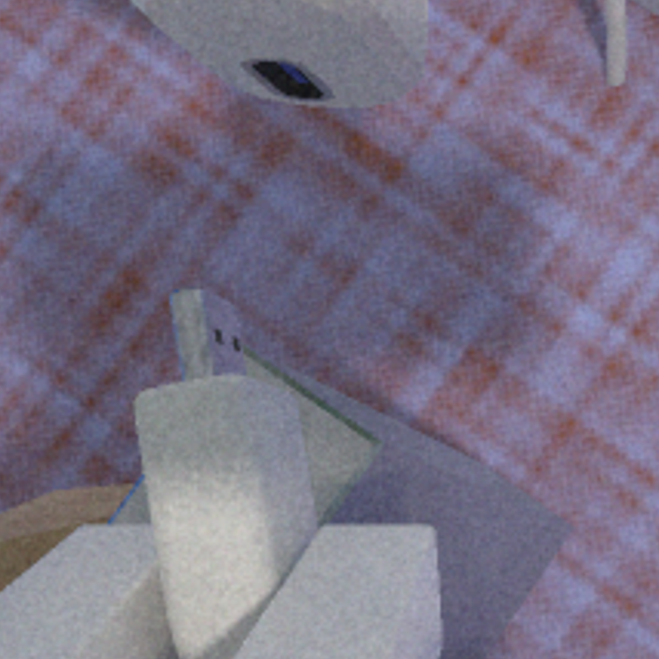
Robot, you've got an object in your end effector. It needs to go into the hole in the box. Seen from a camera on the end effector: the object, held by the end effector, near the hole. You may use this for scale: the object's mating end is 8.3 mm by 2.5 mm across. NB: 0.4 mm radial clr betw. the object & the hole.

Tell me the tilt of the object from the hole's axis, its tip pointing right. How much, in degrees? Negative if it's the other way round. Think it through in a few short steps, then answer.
Tip at (202, 298)
20 mm back along its center line: (248, 576)
If it were straight, that would be at (185, 582)
The difference has a component of 62.1 px right
At about 15.19 px/mm, that's 62.1 / 15.19 = 4.1 mm
Its back end leans asin(4.1 / 20) = 12° that way, so its tip points left
So: -12
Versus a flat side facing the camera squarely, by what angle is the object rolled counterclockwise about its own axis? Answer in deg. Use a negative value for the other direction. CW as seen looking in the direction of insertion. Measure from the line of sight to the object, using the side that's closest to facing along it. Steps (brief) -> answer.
Across its tip, its midline runs from (185, 301) to (219, 294)
Square to the camera, that would run from (183, 300) to (220, 295)
So it's rolled about 18° counterclockwise
So: 18
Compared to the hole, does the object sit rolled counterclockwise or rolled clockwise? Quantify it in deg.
clockwise, 2°
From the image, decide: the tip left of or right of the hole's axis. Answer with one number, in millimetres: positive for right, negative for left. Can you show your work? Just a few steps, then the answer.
Tip at (202, 298), hole at (289, 80)
Gap along the axis ≈ 16.5 mm
Pushed straight in, it lands at (215, 72)
Its miss has a component of 74.1 px left
Scale that way ≈ 14.54 px/mm
Offset = 74.1 / 14.54 = 5.1 mm
So: -5.1
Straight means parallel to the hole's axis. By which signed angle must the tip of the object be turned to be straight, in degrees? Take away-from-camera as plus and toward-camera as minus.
-5°
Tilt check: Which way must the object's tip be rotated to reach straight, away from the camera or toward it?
The tip must be rotated 5° toward the camera.
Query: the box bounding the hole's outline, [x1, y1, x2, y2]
[252, 61, 324, 97]
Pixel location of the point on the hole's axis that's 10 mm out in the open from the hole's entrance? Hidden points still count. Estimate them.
(282, 214)
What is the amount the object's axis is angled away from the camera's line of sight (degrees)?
77°
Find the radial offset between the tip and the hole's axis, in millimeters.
5.1 mm
